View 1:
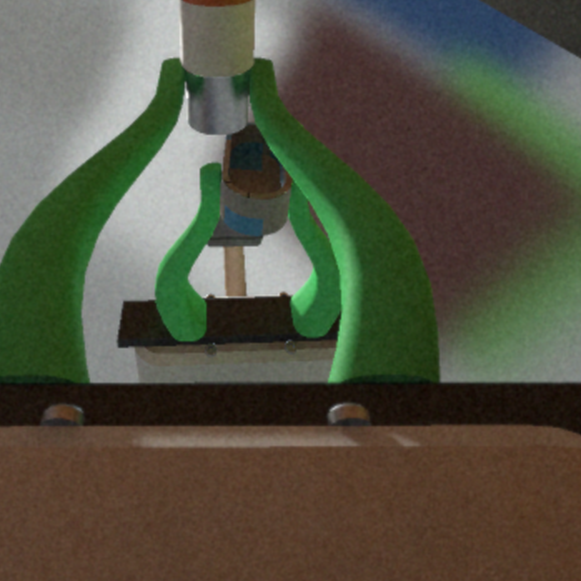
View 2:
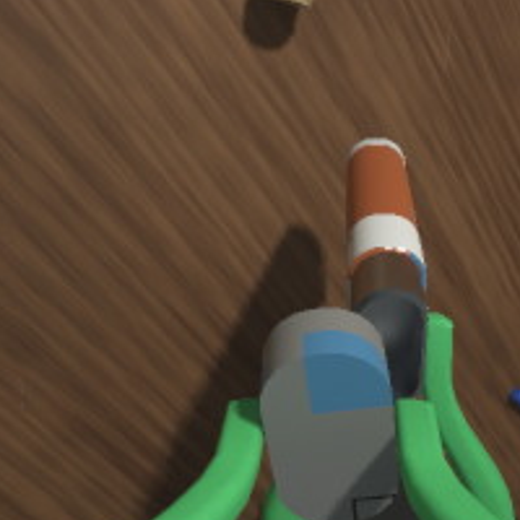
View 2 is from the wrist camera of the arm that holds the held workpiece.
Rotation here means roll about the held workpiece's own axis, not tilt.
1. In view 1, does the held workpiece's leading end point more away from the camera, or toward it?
Toward
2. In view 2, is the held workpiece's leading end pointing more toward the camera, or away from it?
Away
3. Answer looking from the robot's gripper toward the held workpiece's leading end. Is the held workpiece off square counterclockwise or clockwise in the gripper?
Counterclockwise
